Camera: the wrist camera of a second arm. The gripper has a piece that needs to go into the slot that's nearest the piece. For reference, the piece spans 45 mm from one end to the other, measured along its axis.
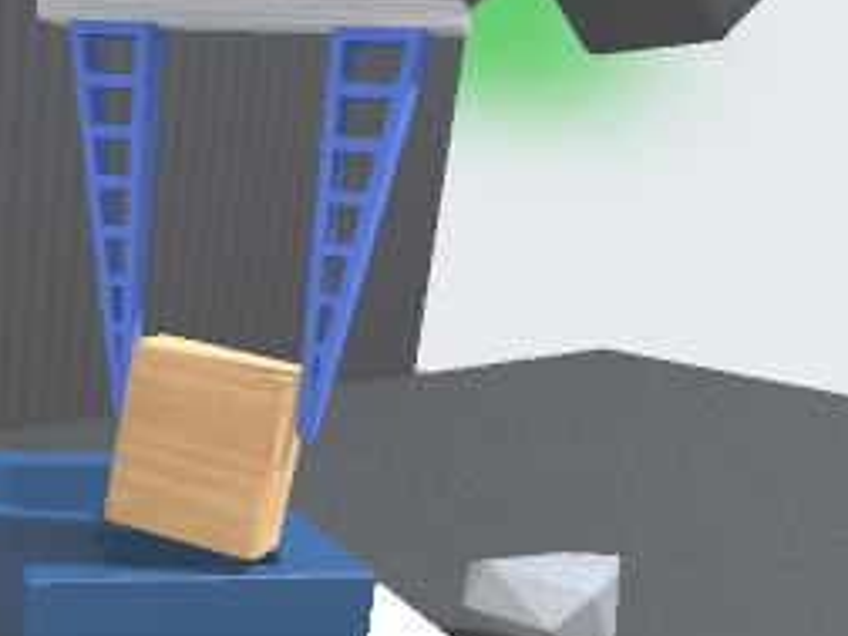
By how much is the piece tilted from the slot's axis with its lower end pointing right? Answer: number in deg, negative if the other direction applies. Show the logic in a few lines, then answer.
Lower end at [191, 530]
30 mm back along its center line: [213, 415]
If it were straight, that would be at [202, 415]
The difference has a component of 10.9 px right
At about 4.03 px/mm, that's 10.9 / 4.03 = 2.7 mm
Its tail end leans asin(2.7 / 30) = 5° that way, so its lower end points left
=> -5
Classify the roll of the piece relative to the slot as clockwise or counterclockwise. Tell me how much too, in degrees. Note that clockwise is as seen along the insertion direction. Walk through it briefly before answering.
Across its lower end, its midline runs from [116, 509] to [268, 551]
Matched to the slot, that would run from [113, 523] to [266, 536]
So it's rolled about 38° clockwise
=> 38° clockwise
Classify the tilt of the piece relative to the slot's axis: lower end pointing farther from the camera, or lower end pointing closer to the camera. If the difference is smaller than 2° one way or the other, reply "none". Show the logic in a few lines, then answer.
If it were straight, the piece would be seen about 73° from end-on
It's seen about 74° from end-on
Its tail end leans 74 - 73 = 1° farther from the camera, so its lower end points closer to the camera
=> none
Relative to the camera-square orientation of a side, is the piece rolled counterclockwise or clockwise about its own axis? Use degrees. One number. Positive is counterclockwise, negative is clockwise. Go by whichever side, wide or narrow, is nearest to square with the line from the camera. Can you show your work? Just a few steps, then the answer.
Across its lower end, its midline runs from [116, 509] to [268, 551]
Square to the camera, that would run from [110, 514] to [272, 545]
So it's rolled about 17° clockwise
=> -17
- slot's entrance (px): [185, 548]
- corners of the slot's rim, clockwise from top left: [84, 531], [248, 529], [289, 565], [113, 568]
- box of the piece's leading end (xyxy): [97, 500, 282, 562]
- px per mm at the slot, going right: 3.9
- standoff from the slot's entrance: 4.9 mm
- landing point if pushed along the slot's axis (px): [189, 548]
